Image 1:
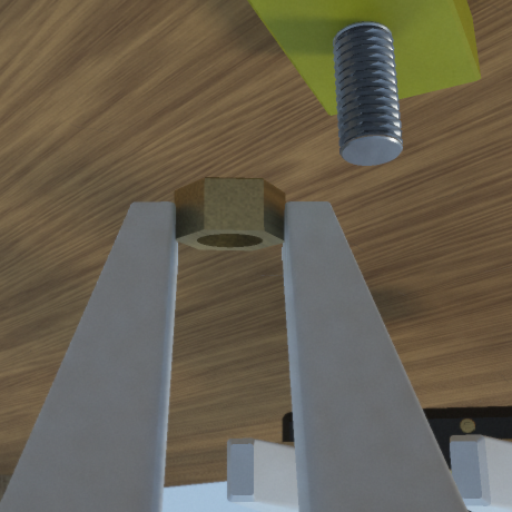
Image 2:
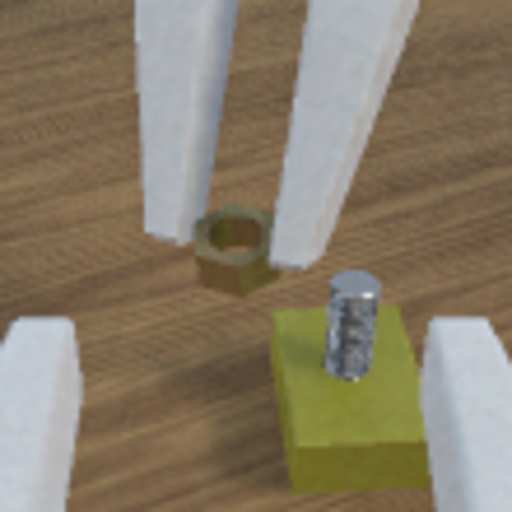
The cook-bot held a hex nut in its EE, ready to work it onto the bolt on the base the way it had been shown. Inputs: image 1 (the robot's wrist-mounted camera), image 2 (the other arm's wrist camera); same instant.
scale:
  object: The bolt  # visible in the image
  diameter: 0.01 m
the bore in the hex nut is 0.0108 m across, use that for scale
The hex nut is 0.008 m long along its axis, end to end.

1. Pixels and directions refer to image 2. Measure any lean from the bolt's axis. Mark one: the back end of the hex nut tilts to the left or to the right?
left
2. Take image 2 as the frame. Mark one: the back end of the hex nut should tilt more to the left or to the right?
right
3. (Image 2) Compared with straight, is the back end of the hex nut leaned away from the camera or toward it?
Toward the camera
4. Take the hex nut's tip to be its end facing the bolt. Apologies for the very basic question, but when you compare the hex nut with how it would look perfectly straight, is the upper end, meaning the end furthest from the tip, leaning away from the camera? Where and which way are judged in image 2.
No
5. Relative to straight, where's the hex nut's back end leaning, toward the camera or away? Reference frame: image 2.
It's leaning toward the camera.
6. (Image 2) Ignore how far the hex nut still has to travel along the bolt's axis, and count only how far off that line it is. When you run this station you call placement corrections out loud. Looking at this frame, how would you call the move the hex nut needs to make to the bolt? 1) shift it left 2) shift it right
2
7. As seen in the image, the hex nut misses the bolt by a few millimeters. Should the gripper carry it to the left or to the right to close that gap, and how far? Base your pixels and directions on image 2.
To the right, 23.4 mm
